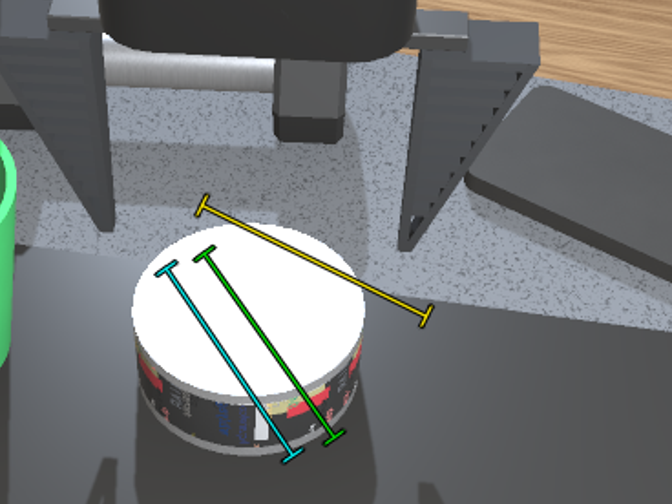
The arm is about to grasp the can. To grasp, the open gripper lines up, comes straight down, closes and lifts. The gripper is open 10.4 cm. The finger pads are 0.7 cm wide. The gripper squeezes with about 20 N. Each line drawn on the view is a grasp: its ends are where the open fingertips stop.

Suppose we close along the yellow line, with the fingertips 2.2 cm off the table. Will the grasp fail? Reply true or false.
true
